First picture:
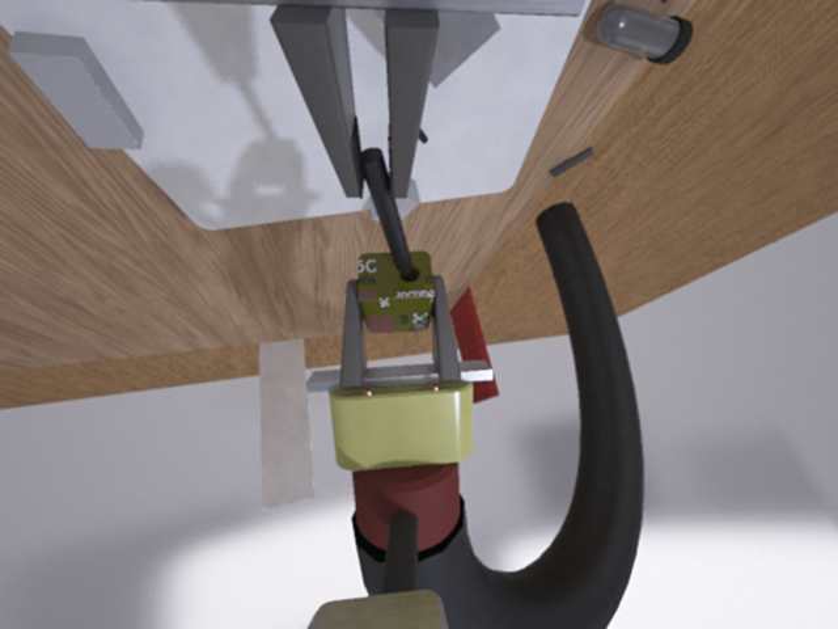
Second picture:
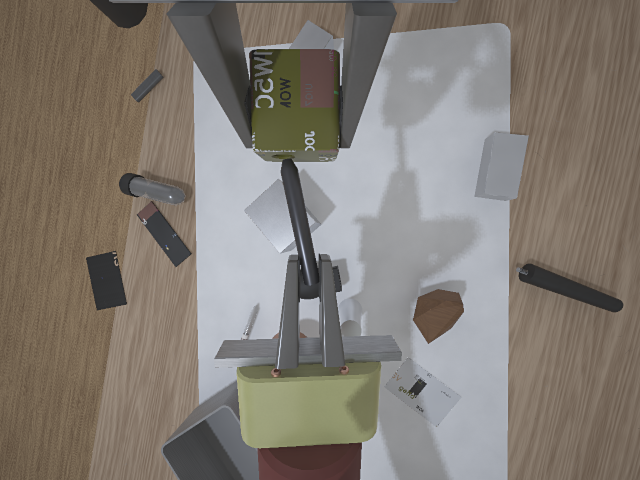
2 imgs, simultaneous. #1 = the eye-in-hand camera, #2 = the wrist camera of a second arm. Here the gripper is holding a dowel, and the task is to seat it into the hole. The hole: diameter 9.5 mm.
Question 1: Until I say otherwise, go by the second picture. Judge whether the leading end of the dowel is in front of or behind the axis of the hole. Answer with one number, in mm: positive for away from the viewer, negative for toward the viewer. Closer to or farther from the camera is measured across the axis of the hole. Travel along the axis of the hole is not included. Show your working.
The second picture: tip at [286, 159], hole at [283, 156]
The first picture: tip at [406, 271], hole at [409, 272]
Let g be the gap along the axis, d the offset away from the second picture's camera, and s the offset to the right in the second picture
s ≈ 1.5 mm
In the second picture it looks 1.1 mm out along the axis: 0.98 g + 0.18 d = 1.1
In the first picture it looks 0.5 mm out along the axis: 0.58 g + 0.81 d + 0.05 s = 0.5
Solving: g = 1.2 mm, d = -0.3 mm
So: -0.3
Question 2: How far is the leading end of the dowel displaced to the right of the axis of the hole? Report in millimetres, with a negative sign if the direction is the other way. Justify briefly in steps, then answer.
Tip at [286, 159], hole at [283, 156]
Gap along the axis ≈ 1.2 mm
Pushed straight in, it lands at [286, 156]
Its miss has a component of 3.2 px to the right
Scale that way ≈ 2.18 px/mm
Offset = 3.2 / 2.18 = 1.5 mm
So: 1.5
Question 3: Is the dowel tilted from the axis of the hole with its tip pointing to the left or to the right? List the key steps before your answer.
Tip at [286, 159]
50 mm back along its center line: [307, 261]
If it were straight, that would be at [288, 264]
The difference has a component of 19.3 px to the right
At about 2.01 px/mm, that's 19.3 / 2.01 = 9.6 mm
Its tail end leans asin(9.6 / 50) = 11° that way, so its tip points to the left
So: Left
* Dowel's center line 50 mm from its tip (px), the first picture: [379, 184]
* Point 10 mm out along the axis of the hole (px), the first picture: [409, 260]
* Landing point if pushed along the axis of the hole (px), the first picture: [406, 273]
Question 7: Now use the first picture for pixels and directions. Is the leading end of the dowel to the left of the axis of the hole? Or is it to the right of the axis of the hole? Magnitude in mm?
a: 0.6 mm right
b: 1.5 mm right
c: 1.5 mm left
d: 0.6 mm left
c
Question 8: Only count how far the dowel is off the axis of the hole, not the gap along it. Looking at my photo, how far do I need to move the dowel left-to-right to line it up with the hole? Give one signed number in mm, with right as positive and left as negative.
+1.5 mm
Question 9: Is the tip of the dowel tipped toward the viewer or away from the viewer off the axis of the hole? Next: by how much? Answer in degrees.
Toward, 3 degrees
